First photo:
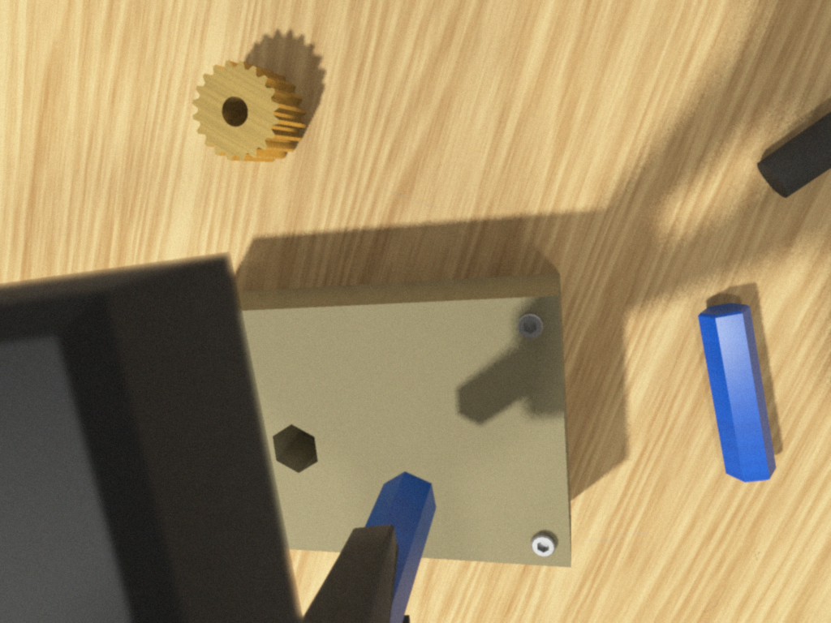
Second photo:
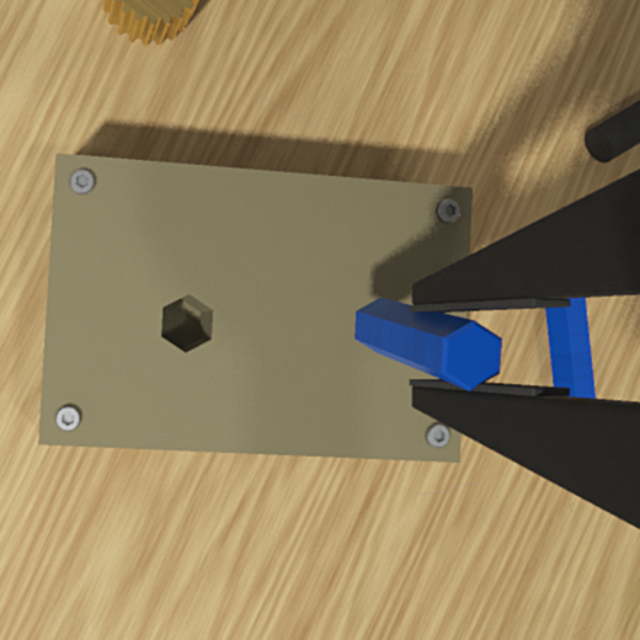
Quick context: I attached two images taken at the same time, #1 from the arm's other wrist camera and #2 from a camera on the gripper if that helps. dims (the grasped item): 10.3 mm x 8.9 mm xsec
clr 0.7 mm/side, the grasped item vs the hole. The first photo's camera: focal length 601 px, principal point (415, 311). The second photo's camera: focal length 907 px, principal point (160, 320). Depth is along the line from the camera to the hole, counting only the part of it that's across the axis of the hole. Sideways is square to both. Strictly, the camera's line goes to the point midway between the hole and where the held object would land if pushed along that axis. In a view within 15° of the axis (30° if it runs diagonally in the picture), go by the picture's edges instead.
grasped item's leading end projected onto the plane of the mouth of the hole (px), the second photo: (342, 326)
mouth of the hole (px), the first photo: (295, 448)
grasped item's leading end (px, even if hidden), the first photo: (410, 493)
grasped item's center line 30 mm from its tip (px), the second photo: (447, 347)
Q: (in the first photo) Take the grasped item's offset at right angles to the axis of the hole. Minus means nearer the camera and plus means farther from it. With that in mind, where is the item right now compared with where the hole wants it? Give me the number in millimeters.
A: -22.0 mm
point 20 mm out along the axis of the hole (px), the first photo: (251, 493)
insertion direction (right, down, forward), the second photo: [-0.13, 0.02, 0.99]
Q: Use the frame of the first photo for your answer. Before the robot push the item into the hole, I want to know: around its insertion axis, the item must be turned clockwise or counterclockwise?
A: Clockwise
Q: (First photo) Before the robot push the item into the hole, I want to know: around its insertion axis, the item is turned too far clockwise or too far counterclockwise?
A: Too far counterclockwise
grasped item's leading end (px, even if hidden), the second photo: (377, 324)
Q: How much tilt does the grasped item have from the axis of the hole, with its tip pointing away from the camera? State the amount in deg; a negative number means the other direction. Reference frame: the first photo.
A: -6
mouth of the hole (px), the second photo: (187, 323)
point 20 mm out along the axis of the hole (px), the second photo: (204, 321)
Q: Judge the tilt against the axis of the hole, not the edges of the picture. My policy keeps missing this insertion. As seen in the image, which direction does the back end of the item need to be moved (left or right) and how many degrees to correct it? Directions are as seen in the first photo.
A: Left, 5 degrees
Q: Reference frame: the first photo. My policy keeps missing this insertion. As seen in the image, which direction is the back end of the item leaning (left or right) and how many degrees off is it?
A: Right, 5 degrees
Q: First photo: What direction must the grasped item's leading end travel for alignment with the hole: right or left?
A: left
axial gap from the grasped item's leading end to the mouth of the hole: 20.1 mm
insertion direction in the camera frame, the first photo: [0.24, -0.22, 0.95]
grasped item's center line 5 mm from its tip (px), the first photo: (403, 511)
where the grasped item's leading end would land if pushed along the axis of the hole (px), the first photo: (434, 445)
